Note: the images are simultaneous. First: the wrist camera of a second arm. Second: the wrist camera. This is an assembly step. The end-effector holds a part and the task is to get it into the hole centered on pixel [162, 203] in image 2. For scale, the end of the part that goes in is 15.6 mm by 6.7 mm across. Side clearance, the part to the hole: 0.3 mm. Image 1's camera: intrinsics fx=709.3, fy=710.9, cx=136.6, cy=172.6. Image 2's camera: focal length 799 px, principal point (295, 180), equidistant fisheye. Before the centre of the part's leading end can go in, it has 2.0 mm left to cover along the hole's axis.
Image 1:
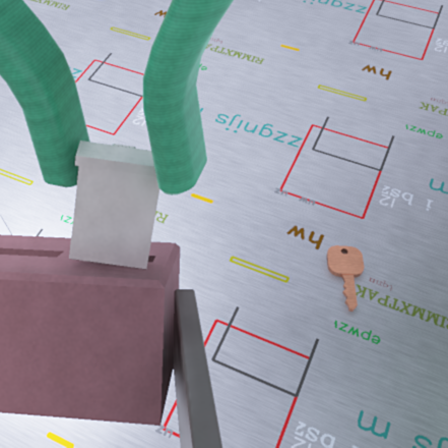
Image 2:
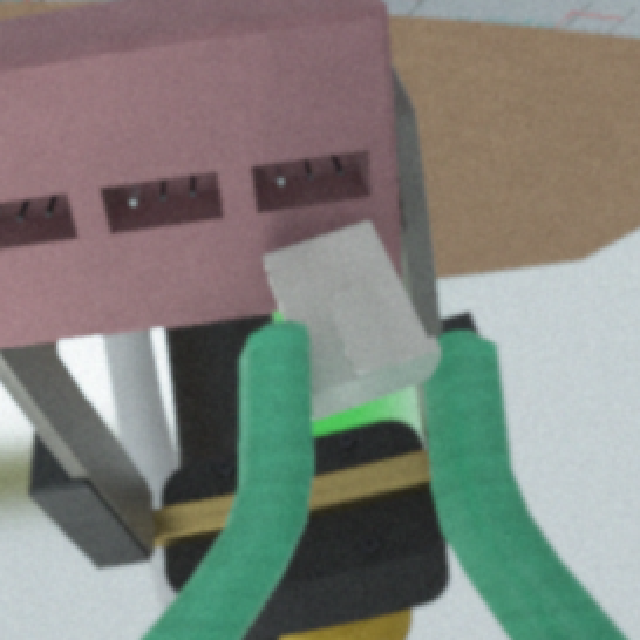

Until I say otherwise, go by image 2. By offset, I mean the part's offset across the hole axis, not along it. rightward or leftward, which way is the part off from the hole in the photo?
rightward
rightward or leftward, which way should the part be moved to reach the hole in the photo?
leftward
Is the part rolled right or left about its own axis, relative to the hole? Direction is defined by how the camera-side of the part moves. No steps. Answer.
Left
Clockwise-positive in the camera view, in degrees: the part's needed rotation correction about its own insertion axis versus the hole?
7°
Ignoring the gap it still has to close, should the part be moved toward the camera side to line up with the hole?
Yes
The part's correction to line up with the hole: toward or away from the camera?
Toward
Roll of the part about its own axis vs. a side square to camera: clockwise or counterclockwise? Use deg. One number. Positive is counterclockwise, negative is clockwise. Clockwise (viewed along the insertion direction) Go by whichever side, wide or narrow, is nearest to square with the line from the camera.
-8
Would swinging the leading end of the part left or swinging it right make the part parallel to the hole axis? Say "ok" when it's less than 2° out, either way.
Right
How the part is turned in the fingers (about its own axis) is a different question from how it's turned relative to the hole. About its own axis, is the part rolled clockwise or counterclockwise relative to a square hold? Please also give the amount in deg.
Counterclockwise, 20°
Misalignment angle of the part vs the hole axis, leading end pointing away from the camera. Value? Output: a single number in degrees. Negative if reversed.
-20
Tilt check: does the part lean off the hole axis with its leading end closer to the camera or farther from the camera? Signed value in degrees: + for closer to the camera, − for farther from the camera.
20
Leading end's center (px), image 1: (108, 256)
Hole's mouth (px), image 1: (24, 252)
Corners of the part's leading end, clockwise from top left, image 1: (72, 242), (147, 252), (146, 270), (68, 259)
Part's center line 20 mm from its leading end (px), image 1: (121, 167)
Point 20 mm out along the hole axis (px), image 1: (26, 161)
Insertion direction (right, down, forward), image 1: [-0.03, 1.00, 0.07]
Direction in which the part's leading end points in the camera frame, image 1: [-0.13, 0.89, 0.43]
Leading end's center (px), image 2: (318, 251)
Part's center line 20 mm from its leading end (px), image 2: (368, 367)
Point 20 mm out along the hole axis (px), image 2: (157, 282)
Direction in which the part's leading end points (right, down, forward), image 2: [-0.30, -0.68, 0.67]
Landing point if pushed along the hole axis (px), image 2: (316, 243)
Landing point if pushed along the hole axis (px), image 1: (108, 266)
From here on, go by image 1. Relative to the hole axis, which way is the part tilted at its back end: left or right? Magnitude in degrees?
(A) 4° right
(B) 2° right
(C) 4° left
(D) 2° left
A
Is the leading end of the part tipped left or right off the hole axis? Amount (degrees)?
Left, 4°
